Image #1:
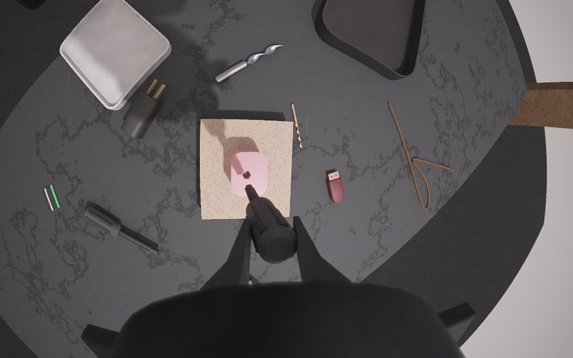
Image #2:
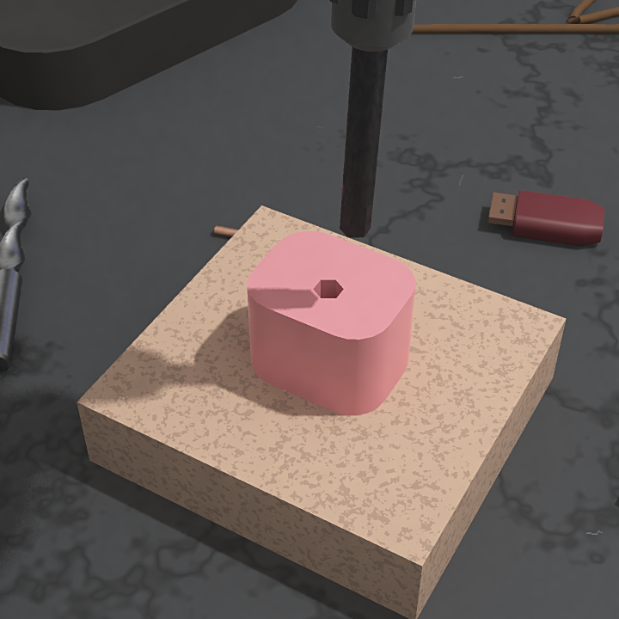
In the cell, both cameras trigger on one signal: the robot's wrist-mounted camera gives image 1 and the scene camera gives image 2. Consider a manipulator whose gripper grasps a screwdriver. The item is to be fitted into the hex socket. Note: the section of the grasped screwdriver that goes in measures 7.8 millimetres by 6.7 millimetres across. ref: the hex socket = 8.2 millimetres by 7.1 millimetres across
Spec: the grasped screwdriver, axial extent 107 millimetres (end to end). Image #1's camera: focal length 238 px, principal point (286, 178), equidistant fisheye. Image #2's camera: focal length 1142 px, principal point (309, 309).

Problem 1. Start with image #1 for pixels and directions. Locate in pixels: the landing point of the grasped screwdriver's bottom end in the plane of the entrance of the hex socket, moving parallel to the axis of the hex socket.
(246, 183)
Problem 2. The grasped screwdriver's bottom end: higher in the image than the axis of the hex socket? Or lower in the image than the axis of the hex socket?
lower
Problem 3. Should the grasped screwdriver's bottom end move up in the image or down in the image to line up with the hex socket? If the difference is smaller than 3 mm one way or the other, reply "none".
up
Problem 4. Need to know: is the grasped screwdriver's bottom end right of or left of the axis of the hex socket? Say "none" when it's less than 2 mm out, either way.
none
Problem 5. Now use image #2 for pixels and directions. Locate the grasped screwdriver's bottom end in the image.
(355, 229)
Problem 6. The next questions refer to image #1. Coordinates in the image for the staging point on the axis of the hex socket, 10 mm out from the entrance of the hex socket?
(247, 176)
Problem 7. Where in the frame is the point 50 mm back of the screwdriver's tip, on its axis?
(258, 206)
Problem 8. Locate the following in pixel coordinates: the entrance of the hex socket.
(246, 175)
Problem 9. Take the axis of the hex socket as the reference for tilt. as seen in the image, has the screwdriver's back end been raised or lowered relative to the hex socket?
it's been lowered.
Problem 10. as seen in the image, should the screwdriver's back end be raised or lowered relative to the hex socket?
it should be raised.
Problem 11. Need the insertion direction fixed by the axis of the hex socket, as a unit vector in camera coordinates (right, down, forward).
[-0.26, -0.16, 0.95]
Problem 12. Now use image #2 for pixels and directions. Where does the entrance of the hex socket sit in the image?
(328, 289)
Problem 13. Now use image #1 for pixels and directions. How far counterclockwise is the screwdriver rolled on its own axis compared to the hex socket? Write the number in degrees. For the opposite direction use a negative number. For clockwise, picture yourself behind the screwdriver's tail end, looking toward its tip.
4
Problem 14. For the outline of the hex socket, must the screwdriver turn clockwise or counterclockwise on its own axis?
clockwise
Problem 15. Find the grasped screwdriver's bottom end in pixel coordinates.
(249, 188)
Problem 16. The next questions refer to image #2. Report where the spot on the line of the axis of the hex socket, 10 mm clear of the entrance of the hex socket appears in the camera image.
(328, 261)
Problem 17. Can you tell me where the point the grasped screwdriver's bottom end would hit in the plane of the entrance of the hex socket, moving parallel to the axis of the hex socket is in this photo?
(352, 299)
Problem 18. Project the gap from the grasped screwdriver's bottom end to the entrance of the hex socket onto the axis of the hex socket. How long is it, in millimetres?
24 mm
